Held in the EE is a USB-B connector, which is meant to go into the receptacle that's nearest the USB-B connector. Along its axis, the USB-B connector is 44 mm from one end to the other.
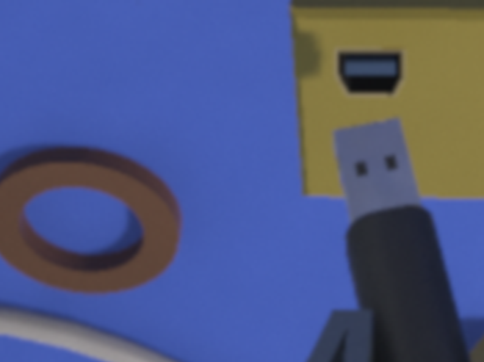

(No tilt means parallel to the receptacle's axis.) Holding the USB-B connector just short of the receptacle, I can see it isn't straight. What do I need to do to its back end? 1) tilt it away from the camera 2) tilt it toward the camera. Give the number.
2

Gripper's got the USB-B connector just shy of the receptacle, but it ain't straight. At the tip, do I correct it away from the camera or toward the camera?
Away

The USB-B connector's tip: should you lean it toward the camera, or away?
away

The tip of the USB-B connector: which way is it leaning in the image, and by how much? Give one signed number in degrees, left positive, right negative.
15°

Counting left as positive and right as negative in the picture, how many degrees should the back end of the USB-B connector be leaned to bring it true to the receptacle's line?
15°

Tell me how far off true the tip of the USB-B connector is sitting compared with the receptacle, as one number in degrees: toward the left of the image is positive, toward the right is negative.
15°

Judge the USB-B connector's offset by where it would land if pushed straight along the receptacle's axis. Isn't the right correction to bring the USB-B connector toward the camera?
No
